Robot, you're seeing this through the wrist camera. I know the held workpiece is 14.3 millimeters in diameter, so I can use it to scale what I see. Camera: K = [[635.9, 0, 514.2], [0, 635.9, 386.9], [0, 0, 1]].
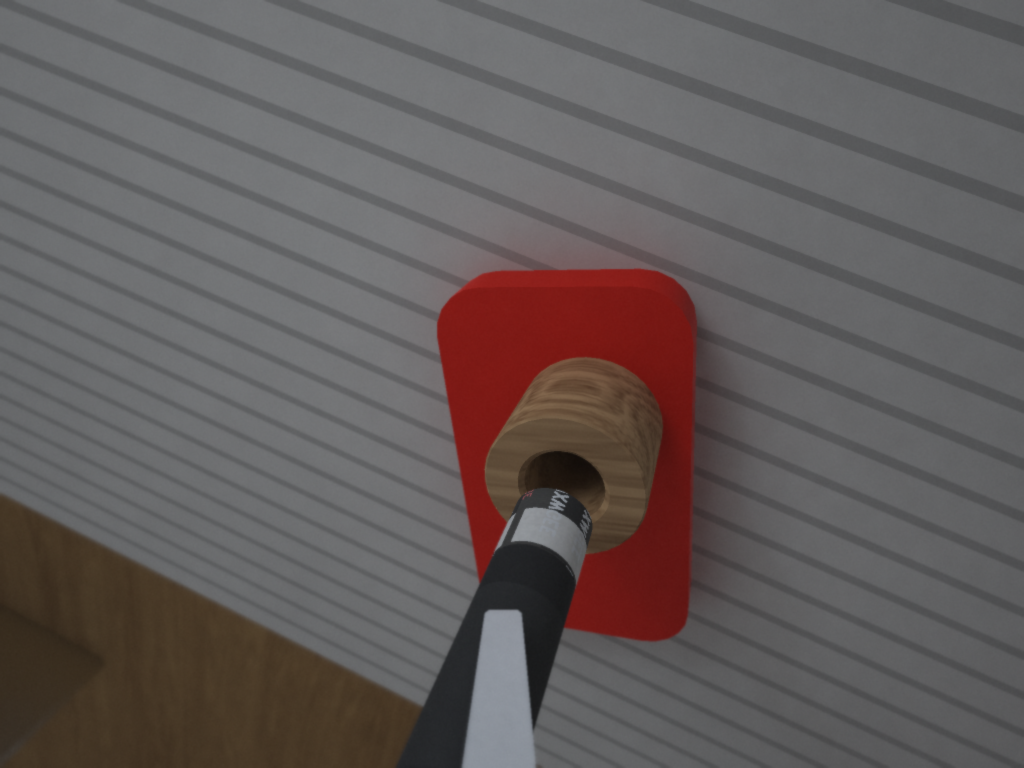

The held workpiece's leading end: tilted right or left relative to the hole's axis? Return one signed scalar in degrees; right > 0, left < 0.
-1
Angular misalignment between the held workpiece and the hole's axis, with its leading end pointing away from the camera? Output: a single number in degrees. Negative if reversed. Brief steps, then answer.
Leading end at (553, 518)
30 mm back along its center line: (500, 659)
If it were straight, that would be at (499, 652)
The difference has a component of 6.3 px away from the camera
At about 4.56 px/mm, that's 6.3 / 4.56 = 1.4 mm
Its tail end leans asin(1.4 / 30) = 3° that way, so its leading end points toward the camera
=> -3
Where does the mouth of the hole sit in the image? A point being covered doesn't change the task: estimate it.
(562, 489)
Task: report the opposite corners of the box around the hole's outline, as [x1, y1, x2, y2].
[523, 454, 604, 523]
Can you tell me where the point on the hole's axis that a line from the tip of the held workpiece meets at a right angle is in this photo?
(551, 518)
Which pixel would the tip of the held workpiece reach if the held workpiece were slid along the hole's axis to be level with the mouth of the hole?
(564, 490)
